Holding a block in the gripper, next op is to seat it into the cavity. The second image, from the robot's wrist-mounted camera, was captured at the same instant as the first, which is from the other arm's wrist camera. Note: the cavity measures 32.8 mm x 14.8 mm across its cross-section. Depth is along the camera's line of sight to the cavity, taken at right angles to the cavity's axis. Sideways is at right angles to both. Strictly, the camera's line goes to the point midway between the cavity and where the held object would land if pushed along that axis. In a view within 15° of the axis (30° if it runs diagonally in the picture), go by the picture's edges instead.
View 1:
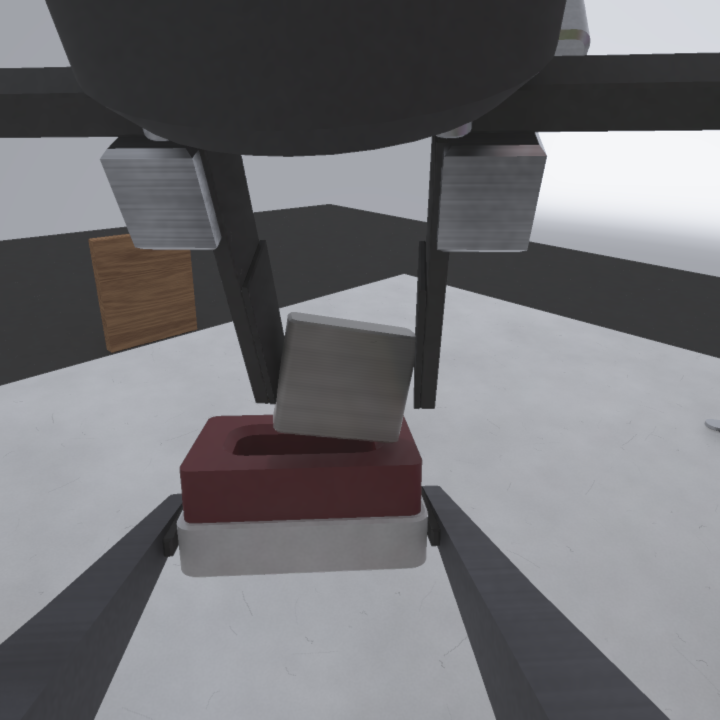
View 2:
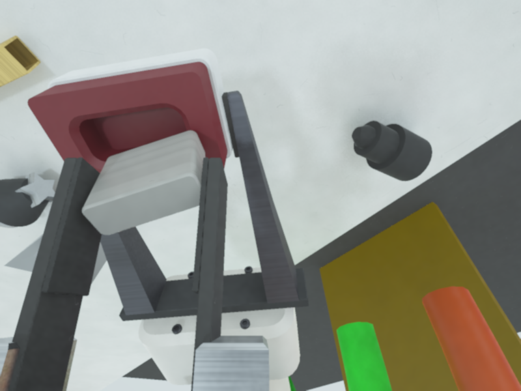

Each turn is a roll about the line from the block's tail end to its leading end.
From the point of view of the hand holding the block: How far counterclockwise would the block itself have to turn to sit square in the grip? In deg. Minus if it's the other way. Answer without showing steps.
-15
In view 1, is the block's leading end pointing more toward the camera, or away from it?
away
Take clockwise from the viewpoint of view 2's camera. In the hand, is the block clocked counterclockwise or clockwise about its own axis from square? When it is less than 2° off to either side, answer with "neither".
counterclockwise
